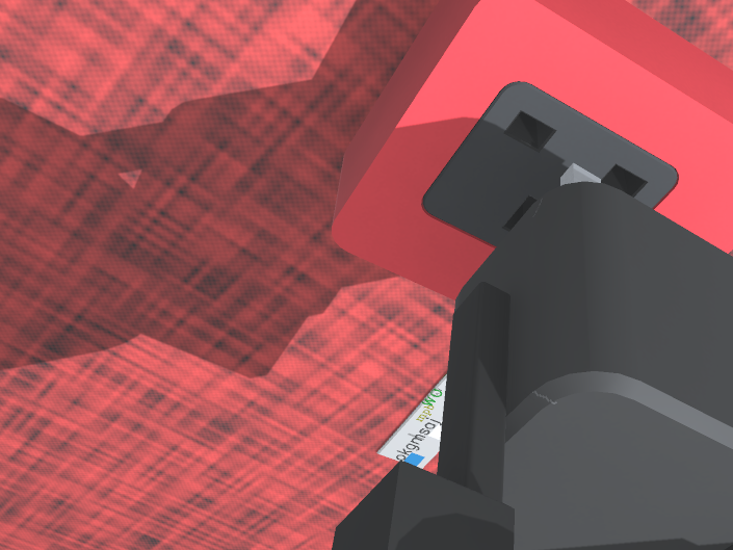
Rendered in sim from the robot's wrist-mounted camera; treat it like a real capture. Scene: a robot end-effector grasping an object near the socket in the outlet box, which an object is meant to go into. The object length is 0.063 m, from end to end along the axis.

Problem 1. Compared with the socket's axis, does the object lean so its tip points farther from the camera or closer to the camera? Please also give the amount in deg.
Farther, 2°
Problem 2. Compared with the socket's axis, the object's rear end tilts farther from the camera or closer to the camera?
Closer
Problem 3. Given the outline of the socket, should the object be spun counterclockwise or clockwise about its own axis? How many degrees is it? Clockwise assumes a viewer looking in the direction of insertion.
0°
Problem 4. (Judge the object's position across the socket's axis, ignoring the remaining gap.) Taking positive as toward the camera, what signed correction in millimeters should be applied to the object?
+6.3 mm
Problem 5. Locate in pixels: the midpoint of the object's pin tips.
(596, 237)
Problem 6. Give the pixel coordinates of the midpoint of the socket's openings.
(548, 192)
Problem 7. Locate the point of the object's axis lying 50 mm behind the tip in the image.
(609, 434)
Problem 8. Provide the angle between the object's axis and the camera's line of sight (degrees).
38°
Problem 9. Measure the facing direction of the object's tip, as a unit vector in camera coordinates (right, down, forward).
[0.05, -0.70, 0.71]
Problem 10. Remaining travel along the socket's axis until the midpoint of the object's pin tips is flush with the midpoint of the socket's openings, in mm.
8.0 mm
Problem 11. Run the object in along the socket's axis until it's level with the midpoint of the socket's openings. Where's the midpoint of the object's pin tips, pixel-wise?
(592, 211)
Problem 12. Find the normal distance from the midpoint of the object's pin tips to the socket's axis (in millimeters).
10.4 mm
